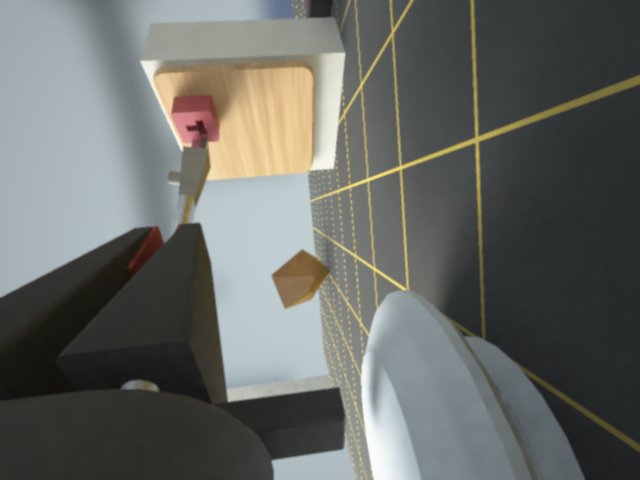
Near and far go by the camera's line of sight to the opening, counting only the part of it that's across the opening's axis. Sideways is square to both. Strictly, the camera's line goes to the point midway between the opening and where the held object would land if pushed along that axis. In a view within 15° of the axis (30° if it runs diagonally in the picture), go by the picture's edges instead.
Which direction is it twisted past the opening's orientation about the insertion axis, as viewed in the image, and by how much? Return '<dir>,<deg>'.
clockwise,10
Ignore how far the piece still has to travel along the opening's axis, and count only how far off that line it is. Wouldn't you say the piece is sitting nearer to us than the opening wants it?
No
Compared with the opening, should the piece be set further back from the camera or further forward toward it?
Further forward
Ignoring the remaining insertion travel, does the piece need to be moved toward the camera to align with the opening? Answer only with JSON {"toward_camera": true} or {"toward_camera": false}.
{"toward_camera": true}
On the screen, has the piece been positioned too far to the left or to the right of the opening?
It has been positioned too far to the right.
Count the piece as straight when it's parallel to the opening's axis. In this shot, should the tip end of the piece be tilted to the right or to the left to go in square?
It should be tilted to the left.
